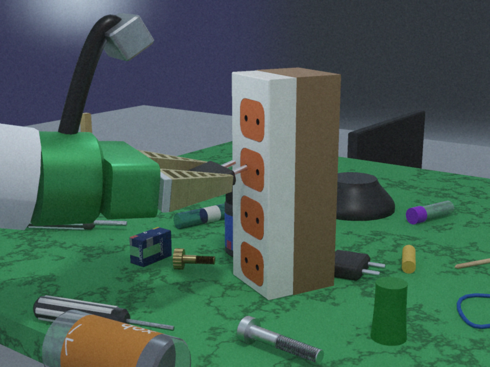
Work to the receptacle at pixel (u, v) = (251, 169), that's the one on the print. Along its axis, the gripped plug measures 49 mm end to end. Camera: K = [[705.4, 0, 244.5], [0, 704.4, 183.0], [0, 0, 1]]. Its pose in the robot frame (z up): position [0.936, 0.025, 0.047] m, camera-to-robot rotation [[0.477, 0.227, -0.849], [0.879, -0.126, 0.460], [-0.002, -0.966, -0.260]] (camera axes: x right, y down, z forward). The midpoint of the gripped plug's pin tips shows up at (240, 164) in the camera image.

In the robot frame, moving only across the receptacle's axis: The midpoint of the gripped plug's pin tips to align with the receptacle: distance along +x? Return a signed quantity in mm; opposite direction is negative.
15.1

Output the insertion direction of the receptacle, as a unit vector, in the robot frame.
[0.00, 1.00, 0.00]

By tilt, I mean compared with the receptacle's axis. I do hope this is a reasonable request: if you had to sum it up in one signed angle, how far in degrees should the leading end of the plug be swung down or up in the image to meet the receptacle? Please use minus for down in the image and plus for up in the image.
-15°

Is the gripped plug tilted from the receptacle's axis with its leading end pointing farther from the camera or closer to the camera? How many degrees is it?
2° closer

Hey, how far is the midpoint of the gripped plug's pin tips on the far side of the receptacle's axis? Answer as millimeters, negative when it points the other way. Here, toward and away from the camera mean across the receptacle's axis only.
14.1

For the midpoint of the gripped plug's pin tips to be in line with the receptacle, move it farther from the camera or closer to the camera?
closer

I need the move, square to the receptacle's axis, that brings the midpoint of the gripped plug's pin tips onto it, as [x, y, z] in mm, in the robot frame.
[15.1, 0.0, -1.4]
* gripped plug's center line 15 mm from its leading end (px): (225, 171)
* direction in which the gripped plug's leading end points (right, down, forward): [0.83, -0.37, 0.42]
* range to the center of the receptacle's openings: 56.8 cm
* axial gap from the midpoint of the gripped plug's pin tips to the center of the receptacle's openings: 1.9 mm
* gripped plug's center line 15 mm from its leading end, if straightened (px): (224, 166)
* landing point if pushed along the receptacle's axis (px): (242, 164)
